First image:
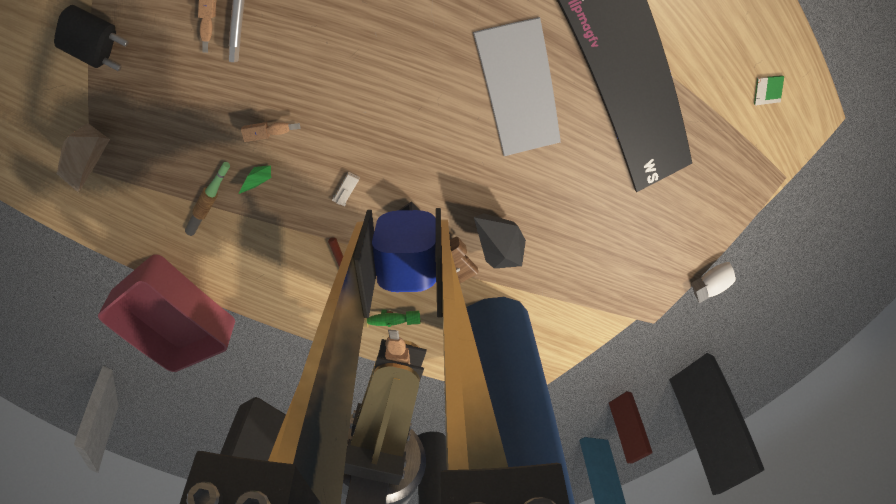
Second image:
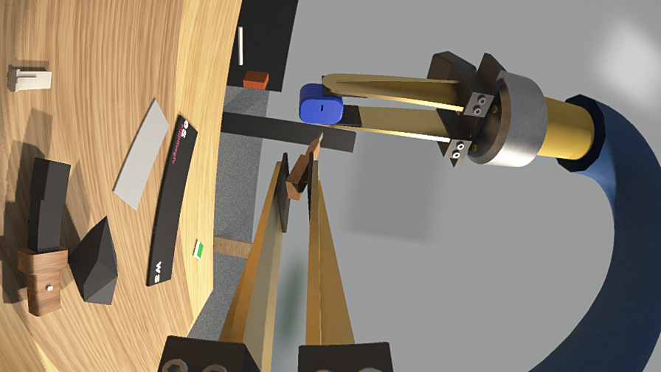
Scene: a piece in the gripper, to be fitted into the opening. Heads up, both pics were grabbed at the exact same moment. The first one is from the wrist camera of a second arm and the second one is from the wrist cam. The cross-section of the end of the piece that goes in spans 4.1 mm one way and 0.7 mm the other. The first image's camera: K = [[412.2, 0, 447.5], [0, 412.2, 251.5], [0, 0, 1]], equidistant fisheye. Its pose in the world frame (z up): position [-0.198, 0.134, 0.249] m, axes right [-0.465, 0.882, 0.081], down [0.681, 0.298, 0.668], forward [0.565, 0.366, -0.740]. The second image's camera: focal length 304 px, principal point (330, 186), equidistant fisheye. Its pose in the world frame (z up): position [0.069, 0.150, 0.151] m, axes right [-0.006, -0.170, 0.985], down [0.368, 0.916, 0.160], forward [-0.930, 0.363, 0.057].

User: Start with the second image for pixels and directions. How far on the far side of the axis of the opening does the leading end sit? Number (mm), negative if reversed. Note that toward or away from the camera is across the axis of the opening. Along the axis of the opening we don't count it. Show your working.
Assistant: The second image: leading end at (322, 134), opening at (322, 107)
The first image: leading end at (392, 330), opening at (399, 271)
Let g be the gap along the axis, d the offset away from the second image's camera, and s the offset to the right in the second image
s ≈ -0.6 mm
In the second image it looks 13.0 mm out along the axis: 0.57 g + 0.82 d = 13.0
In the first image it looks 22.9 mm out along the axis: 0.8 g + 0.14 d + 0.58 s = 22.9
Solving: g = 29.9 mm, d = -4.9 mm
Answer: -4.9
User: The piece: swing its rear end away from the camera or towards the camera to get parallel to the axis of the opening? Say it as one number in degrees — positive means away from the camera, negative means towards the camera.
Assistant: 4
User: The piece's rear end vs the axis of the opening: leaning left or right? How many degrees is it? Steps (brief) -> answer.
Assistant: Leading end at (322, 134)
30 mm back along its center line: (301, 174)
If it were straight, that would be at (324, 179)
The difference has a component of 23.0 px left
At about 2.35 px/mm, that's 23.0 / 2.35 = 9.8 mm
Its rear end leans asin(9.8 / 30) = 19° that way, so its leading end points right
Answer: left, 19 deg
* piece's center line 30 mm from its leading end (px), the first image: (398, 358)
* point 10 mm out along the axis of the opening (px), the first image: (401, 293)
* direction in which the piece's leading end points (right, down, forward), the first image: [0.04, -0.59, -0.81]
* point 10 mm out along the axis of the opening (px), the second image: (322, 118)
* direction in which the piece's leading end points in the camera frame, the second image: [0.28, -0.69, 0.67]
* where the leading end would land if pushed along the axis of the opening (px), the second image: (320, 100)
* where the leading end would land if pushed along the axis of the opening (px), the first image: (385, 269)
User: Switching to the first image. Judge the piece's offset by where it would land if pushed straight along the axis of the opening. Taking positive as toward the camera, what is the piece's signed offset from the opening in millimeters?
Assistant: -1.8 mm
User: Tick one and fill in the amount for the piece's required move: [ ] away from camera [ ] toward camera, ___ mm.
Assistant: Toward camera, 1.8 mm
